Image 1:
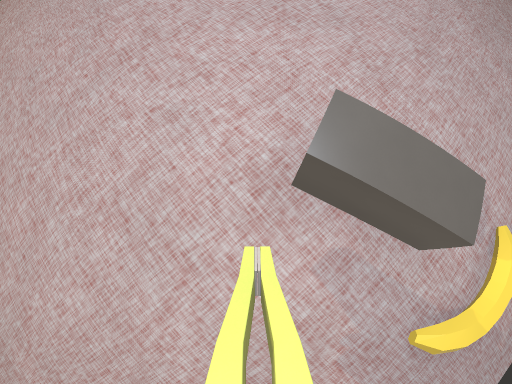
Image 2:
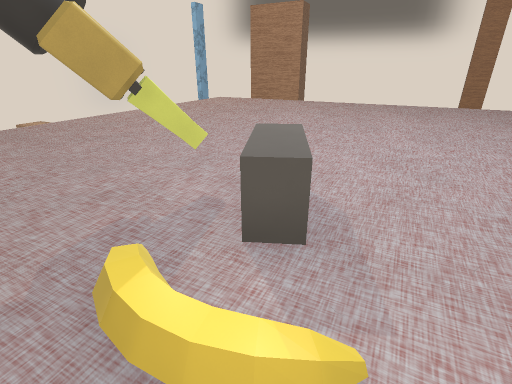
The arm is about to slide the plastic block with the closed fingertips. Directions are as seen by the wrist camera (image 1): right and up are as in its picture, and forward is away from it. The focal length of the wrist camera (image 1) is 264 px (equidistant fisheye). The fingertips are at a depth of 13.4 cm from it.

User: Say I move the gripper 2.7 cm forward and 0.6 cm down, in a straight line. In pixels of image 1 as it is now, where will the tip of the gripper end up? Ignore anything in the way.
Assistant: (257, 259)

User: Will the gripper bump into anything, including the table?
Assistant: No.

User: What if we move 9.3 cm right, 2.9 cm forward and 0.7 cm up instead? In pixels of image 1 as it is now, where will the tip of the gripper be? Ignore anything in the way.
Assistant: (393, 233)

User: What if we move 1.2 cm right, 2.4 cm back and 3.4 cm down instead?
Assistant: (283, 340)

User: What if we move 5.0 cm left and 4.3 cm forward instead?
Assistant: (185, 243)

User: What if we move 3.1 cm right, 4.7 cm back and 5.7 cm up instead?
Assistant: (347, 130)
